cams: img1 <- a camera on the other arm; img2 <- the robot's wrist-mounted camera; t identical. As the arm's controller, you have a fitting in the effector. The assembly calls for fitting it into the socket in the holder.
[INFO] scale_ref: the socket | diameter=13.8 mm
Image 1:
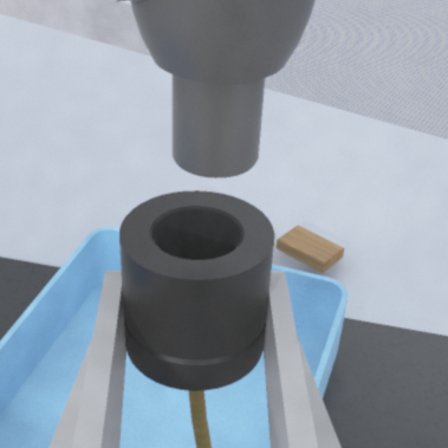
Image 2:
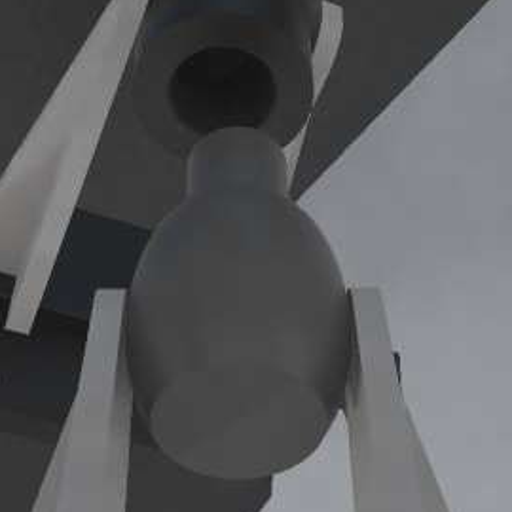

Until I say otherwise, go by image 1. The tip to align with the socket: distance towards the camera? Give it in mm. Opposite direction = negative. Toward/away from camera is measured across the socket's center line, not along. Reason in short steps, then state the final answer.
Image 1: tip at (215, 156), socket at (197, 231)
Image 2: tip at (237, 165), socket at (222, 94)
Let g be the gap along the axis, d the offset away from image 1's camera, and s the offset to the right in image 1
s ≈ 2.3 mm
In image 1 it looks 10.6 mm out along the axis: 0.82 g + 0.57 d - 0.01 s = 10.6
In image 2 it looks 8.7 mm out along the axis: 0.55 g - 0.78 d + 0.3 s = 8.7
Solving: g = 13.5 mm, d = -0.8 mm
Final answer: -0.8
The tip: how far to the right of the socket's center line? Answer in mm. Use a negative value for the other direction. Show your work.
Tip at (215, 156), socket at (197, 231)
Gap along the axis ≈ 13.5 mm
Pushed straight in, it lands at (212, 234)
Its miss has a component of 15.3 px to the right
Scale that way ≈ 6.51 px/mm
Offset = 15.3 / 6.51 = 2.4 mm
Final answer: 2.4
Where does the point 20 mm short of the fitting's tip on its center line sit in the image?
(221, 15)
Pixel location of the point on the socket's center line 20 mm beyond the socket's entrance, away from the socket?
(199, 111)
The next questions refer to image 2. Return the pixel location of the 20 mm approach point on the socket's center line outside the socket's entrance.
(220, 188)
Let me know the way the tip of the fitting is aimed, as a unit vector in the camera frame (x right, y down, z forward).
[0.01, -0.69, 0.73]
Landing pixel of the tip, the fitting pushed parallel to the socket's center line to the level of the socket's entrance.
(237, 103)
